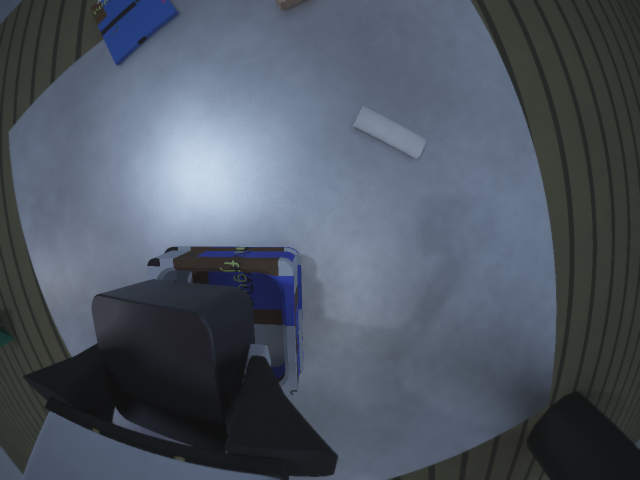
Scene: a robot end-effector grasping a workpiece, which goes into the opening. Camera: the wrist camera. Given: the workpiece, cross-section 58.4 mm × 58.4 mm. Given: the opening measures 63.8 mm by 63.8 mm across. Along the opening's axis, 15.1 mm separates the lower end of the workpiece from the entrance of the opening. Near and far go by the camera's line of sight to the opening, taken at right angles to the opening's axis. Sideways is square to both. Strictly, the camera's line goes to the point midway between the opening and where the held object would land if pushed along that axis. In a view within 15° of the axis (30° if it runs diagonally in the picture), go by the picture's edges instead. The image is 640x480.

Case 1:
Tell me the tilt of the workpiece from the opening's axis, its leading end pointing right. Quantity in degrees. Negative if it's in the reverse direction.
9.7

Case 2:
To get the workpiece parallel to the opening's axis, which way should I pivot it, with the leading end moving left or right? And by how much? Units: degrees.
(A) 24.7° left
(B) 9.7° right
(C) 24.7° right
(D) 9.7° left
D

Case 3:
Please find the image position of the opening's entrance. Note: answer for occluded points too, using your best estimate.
[219, 333]

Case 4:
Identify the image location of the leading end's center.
[197, 344]

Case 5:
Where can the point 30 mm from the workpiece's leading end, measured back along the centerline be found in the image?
[158, 373]

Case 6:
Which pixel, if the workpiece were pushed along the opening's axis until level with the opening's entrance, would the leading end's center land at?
[208, 330]

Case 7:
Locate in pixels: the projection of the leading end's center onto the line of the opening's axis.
[209, 348]
